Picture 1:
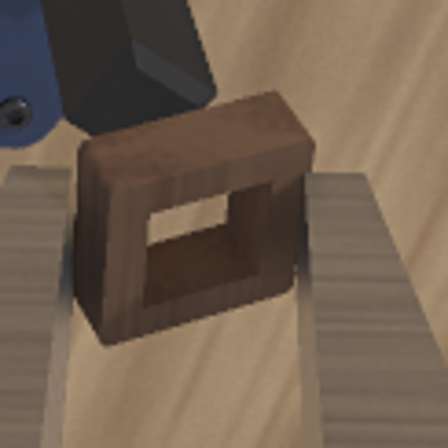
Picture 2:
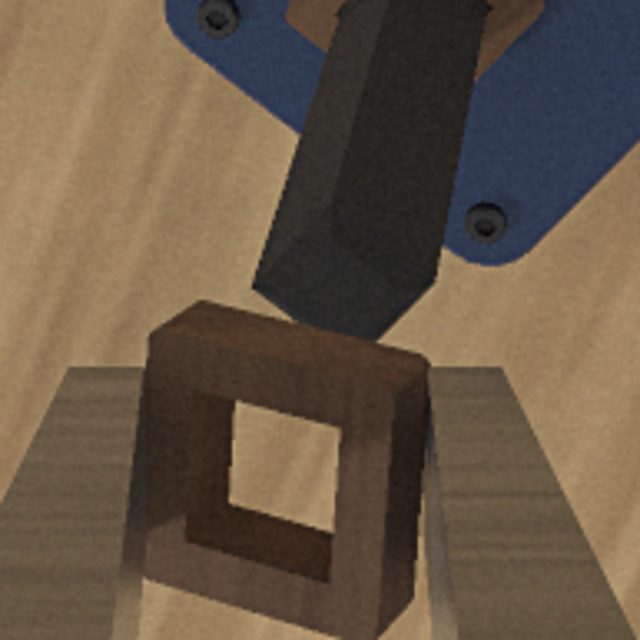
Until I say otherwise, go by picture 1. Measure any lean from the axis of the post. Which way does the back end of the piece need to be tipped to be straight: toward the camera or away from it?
The back end needs to be tipped toward the camera.
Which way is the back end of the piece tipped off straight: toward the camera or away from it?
The back end is tipped away from the camera.
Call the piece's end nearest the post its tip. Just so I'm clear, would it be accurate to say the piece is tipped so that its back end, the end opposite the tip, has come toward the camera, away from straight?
No
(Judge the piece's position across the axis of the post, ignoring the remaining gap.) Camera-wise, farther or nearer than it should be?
Nearer
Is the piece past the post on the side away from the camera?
No
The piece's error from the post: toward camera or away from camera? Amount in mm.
Toward camera, 2 mm.
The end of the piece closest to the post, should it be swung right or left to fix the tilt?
It should be swung right.
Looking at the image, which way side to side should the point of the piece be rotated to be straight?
Right
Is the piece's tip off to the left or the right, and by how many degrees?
The left, 14°
